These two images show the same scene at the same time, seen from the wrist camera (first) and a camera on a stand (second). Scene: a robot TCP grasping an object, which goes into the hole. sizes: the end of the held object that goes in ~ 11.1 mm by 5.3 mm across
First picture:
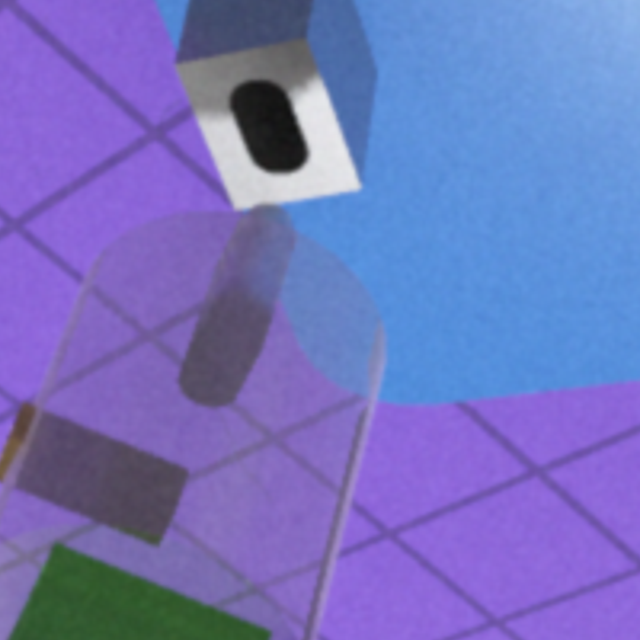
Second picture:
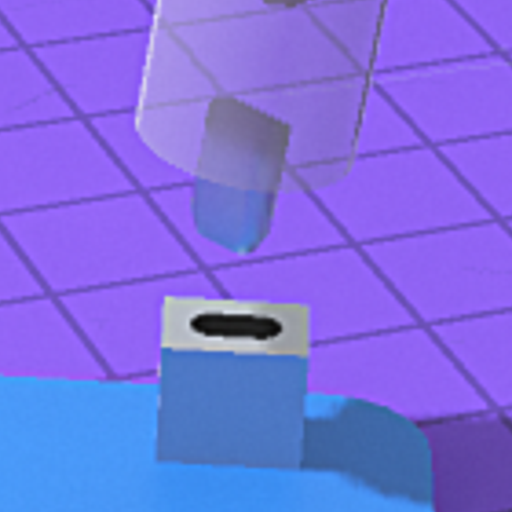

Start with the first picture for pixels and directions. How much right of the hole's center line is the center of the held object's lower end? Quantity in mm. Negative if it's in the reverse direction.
0.9

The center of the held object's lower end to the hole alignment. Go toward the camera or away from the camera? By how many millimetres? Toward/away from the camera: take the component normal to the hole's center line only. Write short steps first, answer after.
The first picture: leading end at (260, 238), hole at (269, 128)
The second picture: leading end at (226, 238), hole at (236, 326)
Let g be the gap along the axis, d the offset away from the first picture's camera, and s the offset to the right in the first picture
s ≈ 0.9 mm
In the first picture it looks 9.4 mm out along the axis: 0.67 g + 0.75 d = 9.4
In the second picture it looks -2.0 mm across the axis (right is positive): -0.92 d - 0.39 s = -2.0
Solving: g = 12.0 mm, d = 1.8 mm
So: Toward, 1.8 mm

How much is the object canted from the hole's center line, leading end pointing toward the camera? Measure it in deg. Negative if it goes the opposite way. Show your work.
Leading end at (260, 238)
30 mm back along its center line: (183, 475)
If it were straight, that would be at (212, 502)
The difference has a component of 19.6 px toward the camera
At about 7.86 px/mm, that's 19.6 / 7.86 = 2.5 mm
Its rear end leans asin(2.5 / 30) = 5° that way, so its leading end points away from the camera
So: -5

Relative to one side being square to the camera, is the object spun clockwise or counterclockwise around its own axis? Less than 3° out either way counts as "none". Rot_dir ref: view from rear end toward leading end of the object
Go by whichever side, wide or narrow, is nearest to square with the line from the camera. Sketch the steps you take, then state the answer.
Across its leading end, its midline runs from (239, 229) to (280, 246)
Square to the camera, that would run from (238, 231) to (281, 244)
So it's rolled about 7° clockwise
So: Clockwise

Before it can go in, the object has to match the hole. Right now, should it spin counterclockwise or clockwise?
counterclockwise

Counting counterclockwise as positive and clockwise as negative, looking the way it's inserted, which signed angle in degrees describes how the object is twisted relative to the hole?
-38°

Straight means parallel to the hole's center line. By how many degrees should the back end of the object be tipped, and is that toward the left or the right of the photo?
5°, toward the right.

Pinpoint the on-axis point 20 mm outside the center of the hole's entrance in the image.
(240, 286)

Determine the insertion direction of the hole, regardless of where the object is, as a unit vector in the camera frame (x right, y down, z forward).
[0.22, -0.79, 0.57]

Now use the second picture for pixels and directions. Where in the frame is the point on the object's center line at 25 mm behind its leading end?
(262, 50)

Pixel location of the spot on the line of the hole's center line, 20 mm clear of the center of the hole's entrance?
(246, 182)

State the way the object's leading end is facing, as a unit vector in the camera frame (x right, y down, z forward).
[-0.17, 0.81, 0.56]

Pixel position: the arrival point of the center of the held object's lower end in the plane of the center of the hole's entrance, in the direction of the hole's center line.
(220, 325)

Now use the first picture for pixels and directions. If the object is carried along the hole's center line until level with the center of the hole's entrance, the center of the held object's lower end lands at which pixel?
(277, 144)
